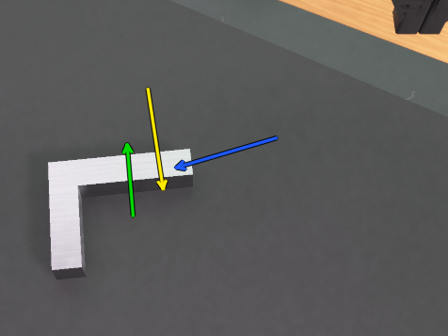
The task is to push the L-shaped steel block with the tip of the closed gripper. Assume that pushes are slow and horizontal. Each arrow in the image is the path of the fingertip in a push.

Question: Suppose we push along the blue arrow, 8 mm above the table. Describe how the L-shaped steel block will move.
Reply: It slides along with almost no turn.
